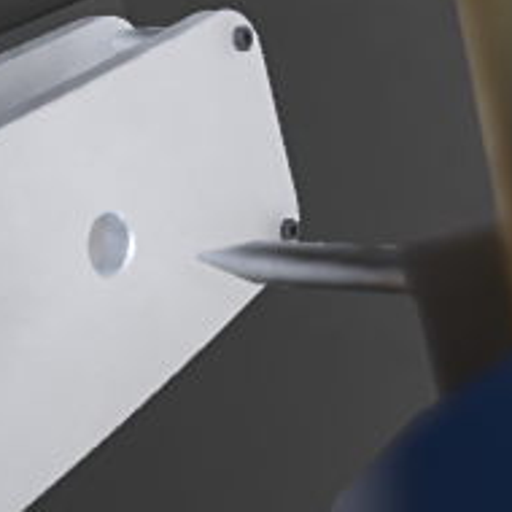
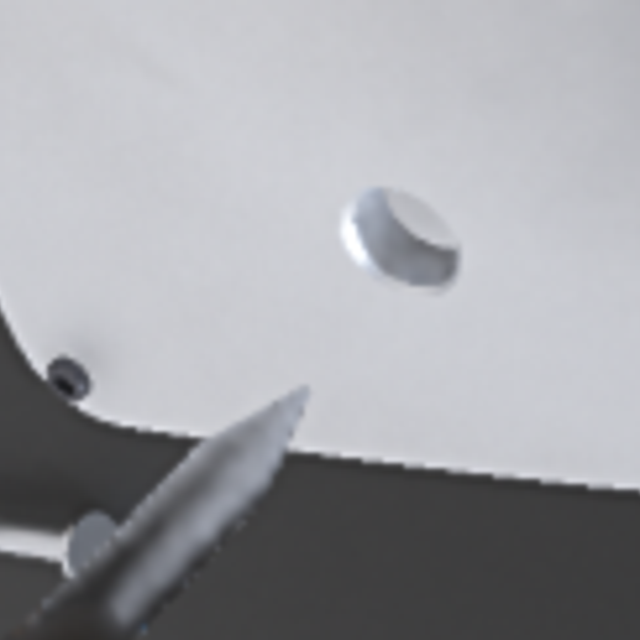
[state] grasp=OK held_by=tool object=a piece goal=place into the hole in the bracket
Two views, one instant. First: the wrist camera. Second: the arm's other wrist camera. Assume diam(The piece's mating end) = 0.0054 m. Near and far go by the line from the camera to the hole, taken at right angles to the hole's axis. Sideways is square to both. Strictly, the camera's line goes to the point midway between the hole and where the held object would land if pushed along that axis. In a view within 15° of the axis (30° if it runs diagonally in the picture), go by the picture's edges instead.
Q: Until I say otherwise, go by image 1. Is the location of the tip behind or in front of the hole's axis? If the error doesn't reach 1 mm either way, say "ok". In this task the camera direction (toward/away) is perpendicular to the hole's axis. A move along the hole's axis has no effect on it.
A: in front
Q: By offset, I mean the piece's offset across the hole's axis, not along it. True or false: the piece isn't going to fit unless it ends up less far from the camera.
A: False
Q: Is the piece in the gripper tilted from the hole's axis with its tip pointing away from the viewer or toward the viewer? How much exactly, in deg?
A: 2 degrees toward
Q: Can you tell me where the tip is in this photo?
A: x=197, y=256
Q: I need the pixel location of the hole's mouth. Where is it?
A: x=111, y=244
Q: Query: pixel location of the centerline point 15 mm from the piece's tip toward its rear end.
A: x=310, y=265
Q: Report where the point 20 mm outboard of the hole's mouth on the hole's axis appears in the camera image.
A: x=243, y=257
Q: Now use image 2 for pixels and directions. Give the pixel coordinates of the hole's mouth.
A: x=401, y=242
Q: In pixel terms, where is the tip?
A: x=305, y=390
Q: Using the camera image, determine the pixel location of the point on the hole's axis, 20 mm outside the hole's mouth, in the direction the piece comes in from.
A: x=238, y=440
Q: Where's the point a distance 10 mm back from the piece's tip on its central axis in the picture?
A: x=211, y=493
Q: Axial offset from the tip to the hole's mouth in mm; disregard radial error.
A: 14.4 mm
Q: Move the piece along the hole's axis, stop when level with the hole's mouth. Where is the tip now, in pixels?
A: x=418, y=248
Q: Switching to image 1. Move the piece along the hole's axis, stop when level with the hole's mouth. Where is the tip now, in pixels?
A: x=104, y=245
